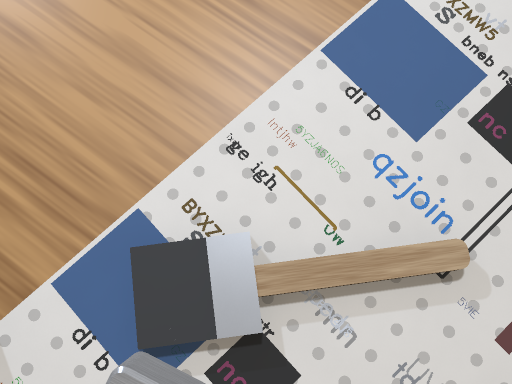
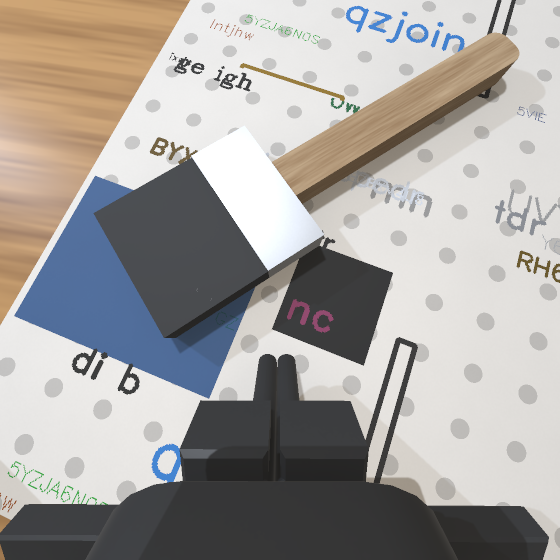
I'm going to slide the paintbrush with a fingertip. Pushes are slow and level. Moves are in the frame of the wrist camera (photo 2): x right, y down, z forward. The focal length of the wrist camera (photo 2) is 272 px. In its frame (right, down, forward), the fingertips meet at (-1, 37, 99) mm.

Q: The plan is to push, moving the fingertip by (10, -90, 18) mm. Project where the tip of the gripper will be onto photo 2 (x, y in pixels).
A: (301, 157)

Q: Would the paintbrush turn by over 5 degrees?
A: No
